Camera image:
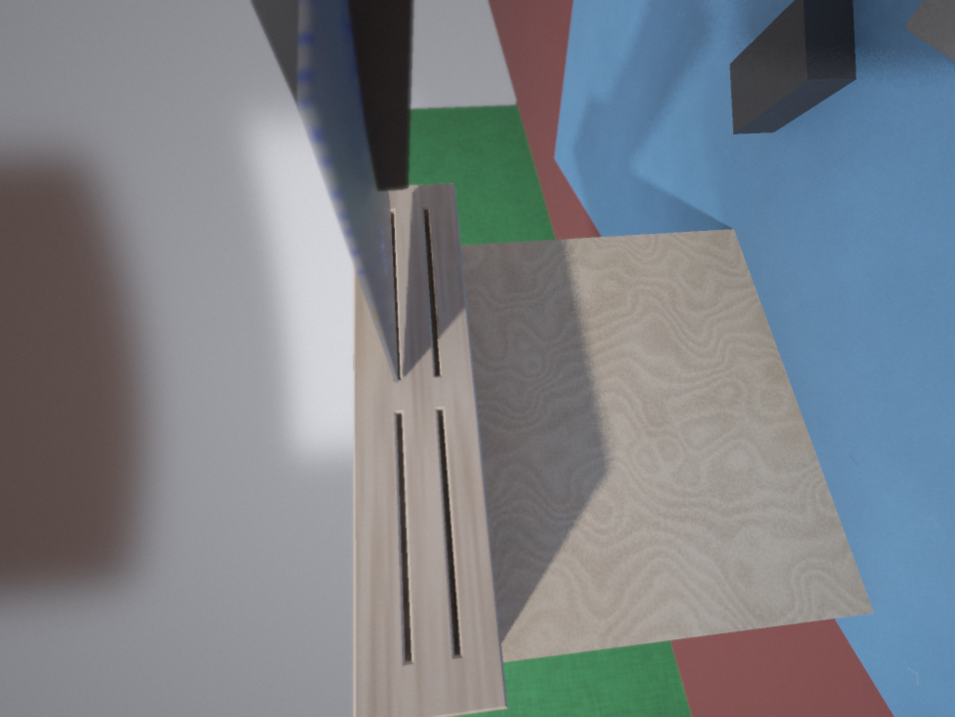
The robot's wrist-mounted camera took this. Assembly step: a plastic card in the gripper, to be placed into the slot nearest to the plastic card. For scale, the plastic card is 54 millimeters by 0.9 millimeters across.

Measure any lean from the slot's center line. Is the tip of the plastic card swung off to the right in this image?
No.
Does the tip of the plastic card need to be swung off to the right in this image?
Yes.
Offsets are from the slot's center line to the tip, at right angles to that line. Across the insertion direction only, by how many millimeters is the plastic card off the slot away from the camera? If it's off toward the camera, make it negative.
-1.9 mm
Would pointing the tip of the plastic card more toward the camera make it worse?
No
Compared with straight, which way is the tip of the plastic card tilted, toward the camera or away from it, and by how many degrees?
Away from the camera, 5°
